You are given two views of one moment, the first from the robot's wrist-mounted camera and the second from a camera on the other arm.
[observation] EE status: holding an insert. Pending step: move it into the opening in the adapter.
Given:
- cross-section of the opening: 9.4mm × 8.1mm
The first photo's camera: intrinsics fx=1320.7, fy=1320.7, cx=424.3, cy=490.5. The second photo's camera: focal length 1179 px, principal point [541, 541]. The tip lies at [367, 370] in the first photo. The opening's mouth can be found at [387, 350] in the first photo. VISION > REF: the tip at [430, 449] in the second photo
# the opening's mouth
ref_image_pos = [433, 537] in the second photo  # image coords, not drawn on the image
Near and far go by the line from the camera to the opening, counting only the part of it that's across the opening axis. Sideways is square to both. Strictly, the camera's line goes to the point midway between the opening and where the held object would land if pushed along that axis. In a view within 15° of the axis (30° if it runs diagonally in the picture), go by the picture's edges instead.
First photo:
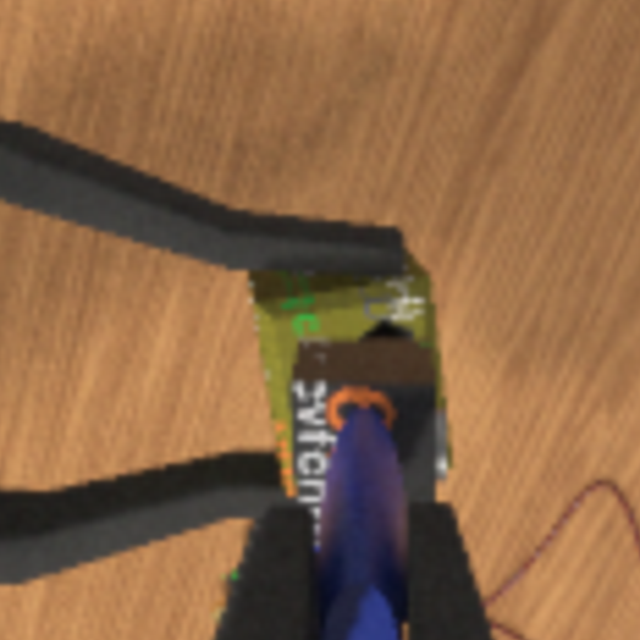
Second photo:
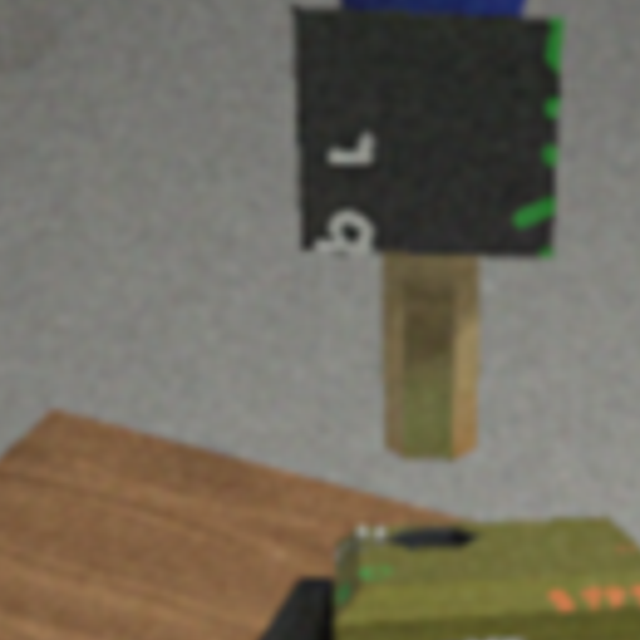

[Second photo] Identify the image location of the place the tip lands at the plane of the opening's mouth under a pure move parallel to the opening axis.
[433, 548]
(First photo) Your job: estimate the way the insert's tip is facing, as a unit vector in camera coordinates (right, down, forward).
[-0.03, -0.39, 0.92]
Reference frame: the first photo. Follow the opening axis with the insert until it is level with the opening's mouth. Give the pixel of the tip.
[358, 353]
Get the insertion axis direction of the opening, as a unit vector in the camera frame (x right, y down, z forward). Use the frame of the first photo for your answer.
[-0.17, -0.34, 0.92]
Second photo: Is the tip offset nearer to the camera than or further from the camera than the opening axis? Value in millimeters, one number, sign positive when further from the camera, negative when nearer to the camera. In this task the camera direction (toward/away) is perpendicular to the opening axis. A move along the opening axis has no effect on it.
-4.4
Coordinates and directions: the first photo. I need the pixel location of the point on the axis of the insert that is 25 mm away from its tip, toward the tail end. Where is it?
[365, 429]
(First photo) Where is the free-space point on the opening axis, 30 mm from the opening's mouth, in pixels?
[419, 407]
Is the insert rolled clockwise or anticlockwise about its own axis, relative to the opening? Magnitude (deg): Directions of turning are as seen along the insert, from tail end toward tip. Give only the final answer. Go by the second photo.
6.6° clockwise
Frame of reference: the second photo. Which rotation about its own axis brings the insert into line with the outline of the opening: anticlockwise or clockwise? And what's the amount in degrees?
6.6° anticlockwise
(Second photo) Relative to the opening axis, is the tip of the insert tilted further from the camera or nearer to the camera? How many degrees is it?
7.8° further
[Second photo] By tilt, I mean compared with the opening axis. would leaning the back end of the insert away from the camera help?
yes
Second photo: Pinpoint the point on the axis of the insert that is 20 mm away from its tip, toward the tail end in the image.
[431, 232]
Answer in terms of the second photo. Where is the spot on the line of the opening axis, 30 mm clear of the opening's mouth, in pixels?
[423, 228]
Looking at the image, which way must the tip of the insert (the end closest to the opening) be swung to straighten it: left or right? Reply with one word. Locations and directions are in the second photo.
right
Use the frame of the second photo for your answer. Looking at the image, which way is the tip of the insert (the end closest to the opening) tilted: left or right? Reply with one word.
left
